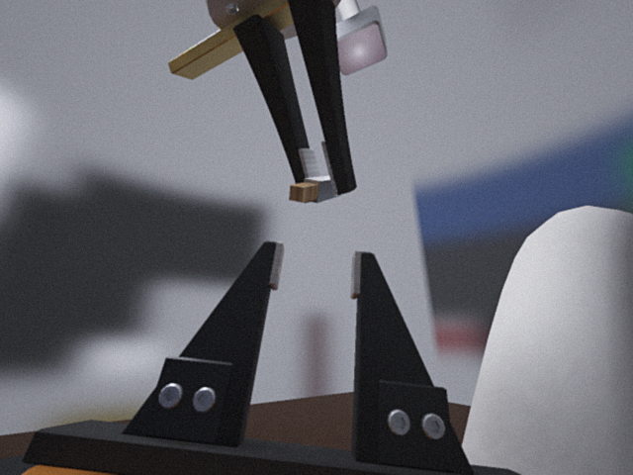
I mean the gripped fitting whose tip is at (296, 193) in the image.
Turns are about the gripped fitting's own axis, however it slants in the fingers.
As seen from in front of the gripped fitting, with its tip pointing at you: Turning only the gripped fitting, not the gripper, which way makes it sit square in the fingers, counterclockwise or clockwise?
counterclockwise
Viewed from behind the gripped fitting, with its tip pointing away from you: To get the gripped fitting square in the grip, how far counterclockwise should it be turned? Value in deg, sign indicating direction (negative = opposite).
-23
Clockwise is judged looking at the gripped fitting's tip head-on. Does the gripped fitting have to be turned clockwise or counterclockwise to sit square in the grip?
counterclockwise
